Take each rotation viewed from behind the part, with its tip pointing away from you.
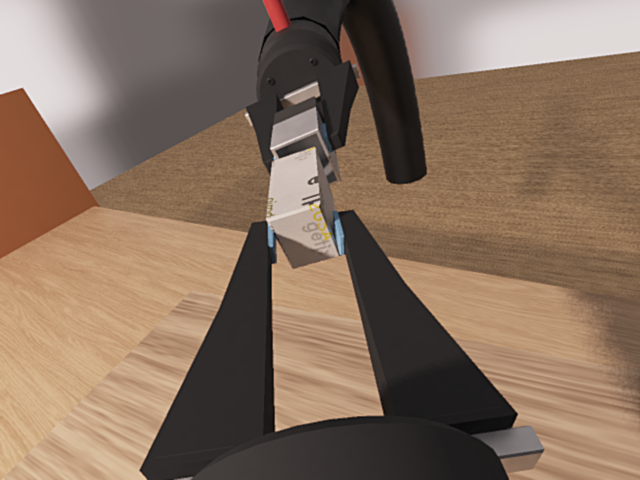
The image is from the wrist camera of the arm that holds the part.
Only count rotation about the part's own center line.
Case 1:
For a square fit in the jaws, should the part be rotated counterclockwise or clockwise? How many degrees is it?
clockwise, 14°
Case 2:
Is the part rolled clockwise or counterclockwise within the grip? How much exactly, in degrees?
counterclockwise, 14°
